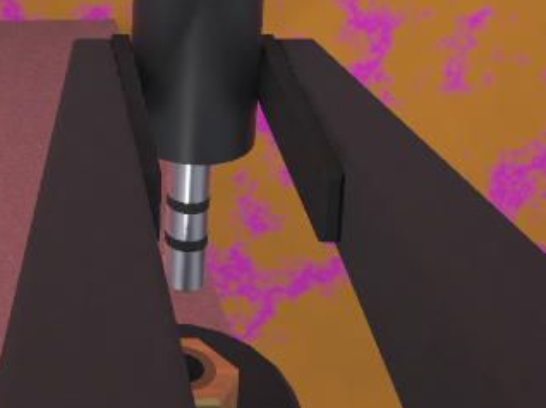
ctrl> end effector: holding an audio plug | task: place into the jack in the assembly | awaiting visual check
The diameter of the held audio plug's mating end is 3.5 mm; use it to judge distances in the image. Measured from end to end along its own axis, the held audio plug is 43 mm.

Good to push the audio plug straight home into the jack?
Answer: Yes. It's lined up and straight, so guide it straight in.

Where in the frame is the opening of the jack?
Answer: (179, 367)

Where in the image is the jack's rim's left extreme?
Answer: (154, 365)

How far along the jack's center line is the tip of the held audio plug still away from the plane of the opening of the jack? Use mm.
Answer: 8.1 mm

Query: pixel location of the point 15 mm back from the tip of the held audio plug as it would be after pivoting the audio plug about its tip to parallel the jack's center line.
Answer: (192, 120)

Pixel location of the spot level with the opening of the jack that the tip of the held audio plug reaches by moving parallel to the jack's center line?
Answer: (180, 368)

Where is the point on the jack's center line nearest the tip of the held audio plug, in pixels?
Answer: (183, 283)
